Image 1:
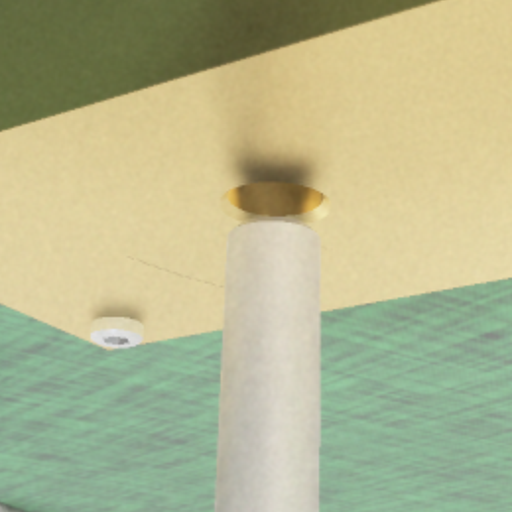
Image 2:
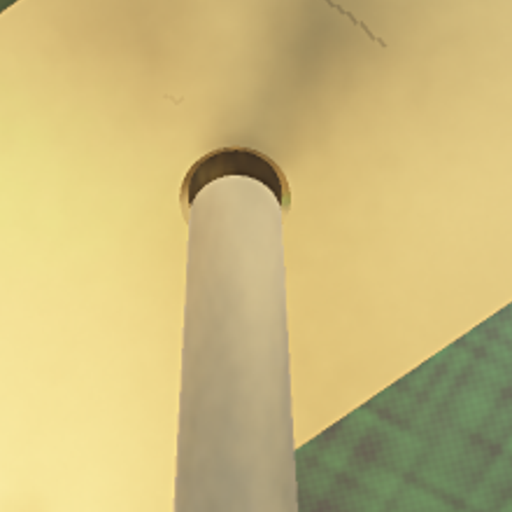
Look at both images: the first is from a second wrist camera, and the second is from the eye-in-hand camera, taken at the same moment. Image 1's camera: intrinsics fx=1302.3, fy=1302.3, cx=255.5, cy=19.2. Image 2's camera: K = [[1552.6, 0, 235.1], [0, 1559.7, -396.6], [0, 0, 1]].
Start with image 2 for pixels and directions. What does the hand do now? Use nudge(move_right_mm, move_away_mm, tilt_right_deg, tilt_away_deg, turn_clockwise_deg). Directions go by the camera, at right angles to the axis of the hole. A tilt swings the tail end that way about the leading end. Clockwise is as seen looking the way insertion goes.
nudge(0.0, -0.1, 0, 0, 0)
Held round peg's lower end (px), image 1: [274, 230]
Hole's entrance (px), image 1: [275, 205]
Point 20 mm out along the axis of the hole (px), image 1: [267, 493]
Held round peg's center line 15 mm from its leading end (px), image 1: [268, 445]
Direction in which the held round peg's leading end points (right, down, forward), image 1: [0.03, -0.85, 0.52]
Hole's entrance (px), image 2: [235, 198]
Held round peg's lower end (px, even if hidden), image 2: [235, 214]
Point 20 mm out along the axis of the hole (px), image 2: [235, 372]
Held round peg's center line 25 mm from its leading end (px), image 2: [235, 453]
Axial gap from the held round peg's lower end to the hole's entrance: 2.0 mm
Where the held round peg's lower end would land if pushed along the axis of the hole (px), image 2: [235, 199]
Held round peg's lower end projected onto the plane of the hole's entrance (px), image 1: [274, 205]
